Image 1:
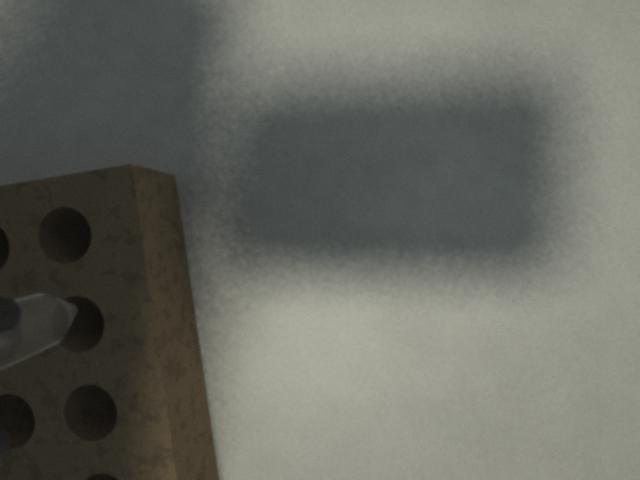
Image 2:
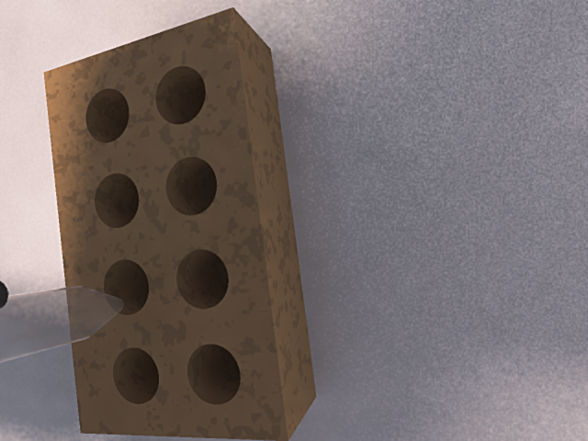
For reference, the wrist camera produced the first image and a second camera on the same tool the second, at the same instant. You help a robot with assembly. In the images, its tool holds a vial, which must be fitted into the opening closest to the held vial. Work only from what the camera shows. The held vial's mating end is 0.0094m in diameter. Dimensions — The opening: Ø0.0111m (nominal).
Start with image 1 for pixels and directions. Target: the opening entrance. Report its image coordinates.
(77, 324)
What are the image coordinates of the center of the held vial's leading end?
(71, 310)
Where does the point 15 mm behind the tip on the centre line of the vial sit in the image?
(13, 330)
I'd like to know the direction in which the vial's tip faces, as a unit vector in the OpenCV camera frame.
[0.00, -0.04, 1.00]
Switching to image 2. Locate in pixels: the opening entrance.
(125, 287)
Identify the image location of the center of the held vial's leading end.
(119, 304)
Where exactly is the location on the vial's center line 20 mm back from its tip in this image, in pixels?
(10, 326)
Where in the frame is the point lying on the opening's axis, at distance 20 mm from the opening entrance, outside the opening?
(31, 307)
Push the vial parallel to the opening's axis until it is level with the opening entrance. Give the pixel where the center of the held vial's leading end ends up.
(125, 302)
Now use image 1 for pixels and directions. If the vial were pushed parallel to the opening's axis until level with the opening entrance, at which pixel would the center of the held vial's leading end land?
(77, 308)
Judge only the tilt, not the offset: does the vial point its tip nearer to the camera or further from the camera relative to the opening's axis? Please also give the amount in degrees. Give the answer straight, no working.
Further, 6 degrees
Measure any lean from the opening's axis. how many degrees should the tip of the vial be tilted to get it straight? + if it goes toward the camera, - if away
+6°
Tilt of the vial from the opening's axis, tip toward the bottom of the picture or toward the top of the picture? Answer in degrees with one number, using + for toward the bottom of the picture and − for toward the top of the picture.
-3
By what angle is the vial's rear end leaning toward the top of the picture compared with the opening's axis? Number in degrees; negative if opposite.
-3
